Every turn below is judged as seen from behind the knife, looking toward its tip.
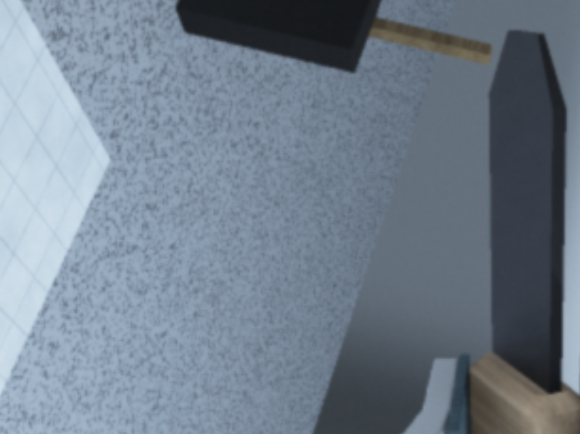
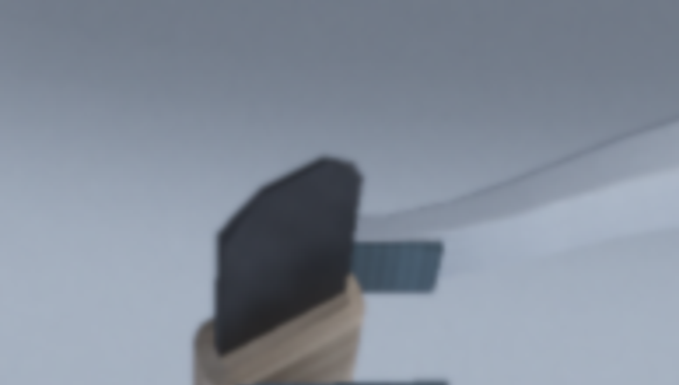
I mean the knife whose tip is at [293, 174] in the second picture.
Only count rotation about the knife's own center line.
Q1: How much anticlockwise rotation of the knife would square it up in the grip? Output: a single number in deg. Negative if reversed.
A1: 27.6

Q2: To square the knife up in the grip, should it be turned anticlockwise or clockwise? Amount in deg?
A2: 27.6° anticlockwise
